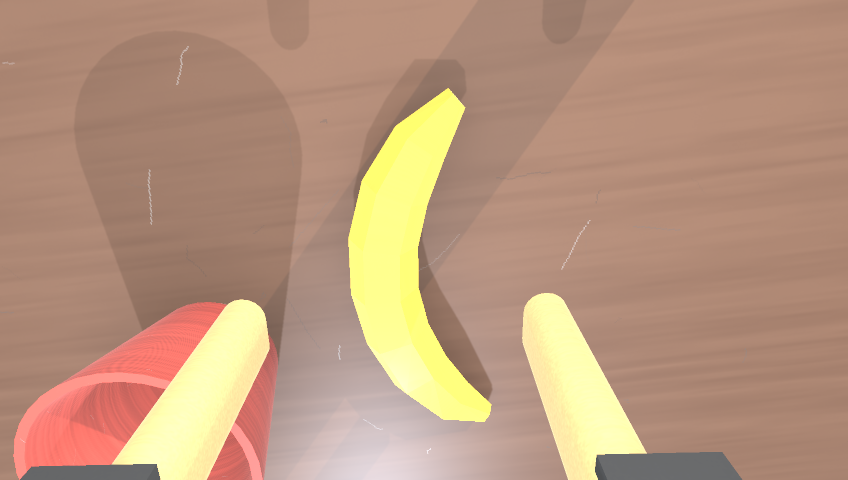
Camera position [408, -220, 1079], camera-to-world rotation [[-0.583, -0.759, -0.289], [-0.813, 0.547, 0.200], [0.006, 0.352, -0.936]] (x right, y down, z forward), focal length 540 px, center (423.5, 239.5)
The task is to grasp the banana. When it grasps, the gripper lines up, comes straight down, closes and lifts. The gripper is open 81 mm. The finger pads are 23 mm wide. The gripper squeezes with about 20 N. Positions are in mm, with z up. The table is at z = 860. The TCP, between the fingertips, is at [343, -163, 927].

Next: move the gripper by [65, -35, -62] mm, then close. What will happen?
A finger catches its edge, and pushes it aside.

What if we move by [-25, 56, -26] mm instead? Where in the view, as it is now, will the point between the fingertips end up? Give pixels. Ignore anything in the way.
[323, 410]

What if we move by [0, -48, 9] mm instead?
[529, 255]

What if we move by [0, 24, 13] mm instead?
[330, 389]

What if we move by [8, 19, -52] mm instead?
[351, 272]
